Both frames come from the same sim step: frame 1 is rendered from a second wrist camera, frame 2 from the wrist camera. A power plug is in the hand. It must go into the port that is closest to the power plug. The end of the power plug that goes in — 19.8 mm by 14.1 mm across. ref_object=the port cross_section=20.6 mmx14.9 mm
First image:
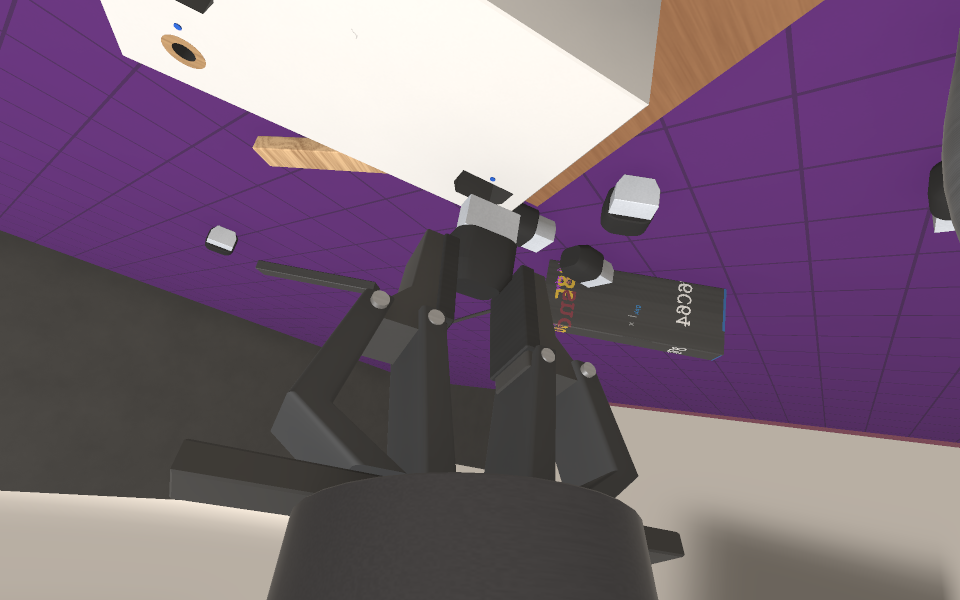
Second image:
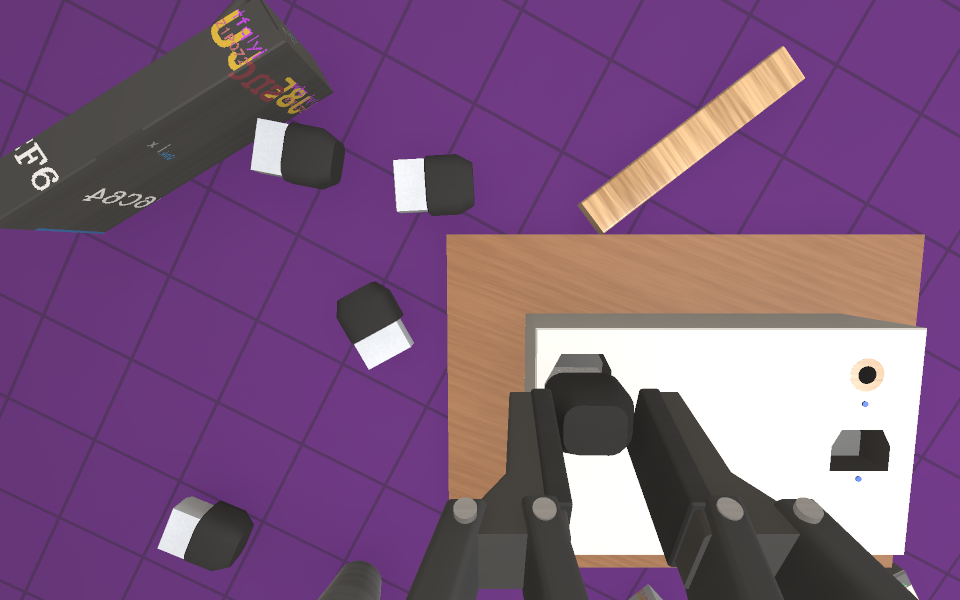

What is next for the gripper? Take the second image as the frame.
Swing the power plug's back end 4 deg up in the image, pivoting on its tip. Shift the power plug 4.1 mm right and 1.9 mm up in the image. Then guide it straight in.
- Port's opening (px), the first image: (480, 190)
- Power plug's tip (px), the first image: (487, 212)
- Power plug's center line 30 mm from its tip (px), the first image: (473, 287)
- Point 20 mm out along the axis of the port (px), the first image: (468, 238)
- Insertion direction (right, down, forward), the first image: [0.21, -0.92, 0.32]
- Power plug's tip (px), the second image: (574, 387)
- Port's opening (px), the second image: (581, 375)
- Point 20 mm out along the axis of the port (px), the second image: (596, 393)
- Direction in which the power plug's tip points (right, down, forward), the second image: [0.03, -0.17, 0.99]
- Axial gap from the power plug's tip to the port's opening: 8.4 mm
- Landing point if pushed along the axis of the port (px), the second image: (569, 380)
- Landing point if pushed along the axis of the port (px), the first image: (492, 193)
